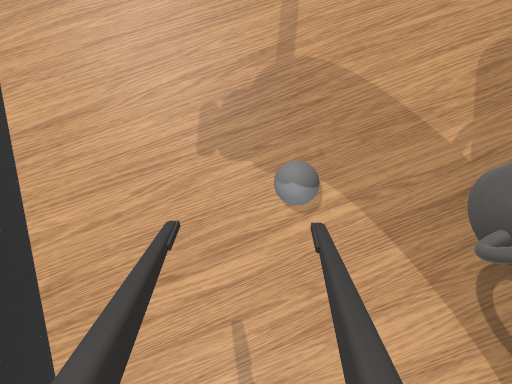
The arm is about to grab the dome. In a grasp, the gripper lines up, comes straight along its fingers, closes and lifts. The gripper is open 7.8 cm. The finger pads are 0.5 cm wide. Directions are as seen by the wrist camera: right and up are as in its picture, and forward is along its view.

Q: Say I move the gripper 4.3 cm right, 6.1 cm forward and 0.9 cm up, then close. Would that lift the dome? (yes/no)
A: no

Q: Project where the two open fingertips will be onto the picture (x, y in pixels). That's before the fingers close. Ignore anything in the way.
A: (253, 203) and (349, 205)

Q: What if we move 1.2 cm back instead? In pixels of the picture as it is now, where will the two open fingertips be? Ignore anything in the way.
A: (174, 225) and (314, 227)

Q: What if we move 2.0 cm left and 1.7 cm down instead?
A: (147, 251) and (277, 253)

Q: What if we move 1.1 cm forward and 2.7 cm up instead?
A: (185, 178) and (307, 180)

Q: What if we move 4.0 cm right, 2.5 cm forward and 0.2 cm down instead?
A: (247, 222) and (361, 223)
